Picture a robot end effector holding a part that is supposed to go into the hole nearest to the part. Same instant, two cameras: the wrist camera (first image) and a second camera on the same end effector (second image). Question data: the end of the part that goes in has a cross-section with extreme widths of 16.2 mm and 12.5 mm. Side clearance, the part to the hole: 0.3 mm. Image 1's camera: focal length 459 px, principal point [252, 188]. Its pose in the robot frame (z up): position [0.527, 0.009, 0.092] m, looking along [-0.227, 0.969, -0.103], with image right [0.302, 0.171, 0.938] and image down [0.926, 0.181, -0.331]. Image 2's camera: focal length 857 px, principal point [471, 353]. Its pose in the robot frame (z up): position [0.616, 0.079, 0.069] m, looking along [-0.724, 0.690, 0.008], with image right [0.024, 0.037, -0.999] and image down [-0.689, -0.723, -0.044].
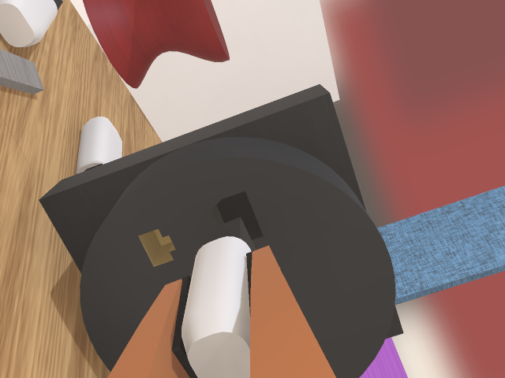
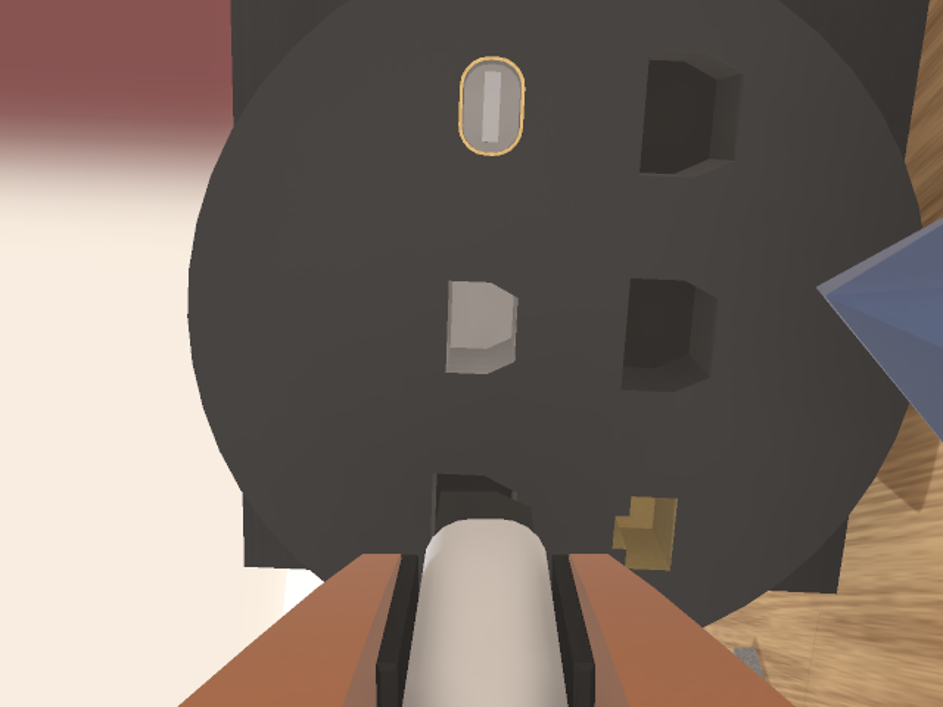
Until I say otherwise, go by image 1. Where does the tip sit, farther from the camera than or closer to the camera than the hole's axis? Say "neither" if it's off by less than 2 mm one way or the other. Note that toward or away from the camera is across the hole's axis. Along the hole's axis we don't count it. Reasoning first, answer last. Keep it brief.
Image 1: tip at [232, 247], hole at [235, 220]
Image 2: tip at [486, 543], hole at [473, 525]
Let g be the gap along the axis, d the offset away from image 1's camera, and s the offset to the right in image 1
s ≈ -0.7 mm
In image 1 it looks 7.8 mm out along the axis: 0.41 g + 0.91 d = 7.8
In image 2 it looks 2.4 mm out along the axis: 0.42 g - 0.83 d - 0.36 s = 2.4
Solving: g = 11.7 mm, d = 3.3 mm
Answer: farther
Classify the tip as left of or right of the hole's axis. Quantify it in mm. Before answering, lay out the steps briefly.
Tip at [232, 247], hole at [235, 220]
Gap along the axis ≈ 11.7 mm
Pushed straight in, it lands at [232, 230]
Its miss has a component of 2.1 px left
Scale that way ≈ 3.14 px/mm
Offset = 2.1 / 3.14 = 0.7 mm
Answer: 0.7 mm left
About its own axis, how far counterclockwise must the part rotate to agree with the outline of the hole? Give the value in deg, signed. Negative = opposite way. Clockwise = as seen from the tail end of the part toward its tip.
-3
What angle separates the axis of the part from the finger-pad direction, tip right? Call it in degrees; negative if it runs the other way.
0
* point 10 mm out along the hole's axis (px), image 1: [234, 234]
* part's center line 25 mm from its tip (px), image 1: [229, 294]
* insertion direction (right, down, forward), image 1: [-0.02, -0.35, 0.94]
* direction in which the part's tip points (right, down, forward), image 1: [-0.02, -0.35, 0.94]
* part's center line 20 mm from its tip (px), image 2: [485, 620]
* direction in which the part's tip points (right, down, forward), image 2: [0.02, -0.24, 0.97]
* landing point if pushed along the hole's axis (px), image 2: [486, 509]
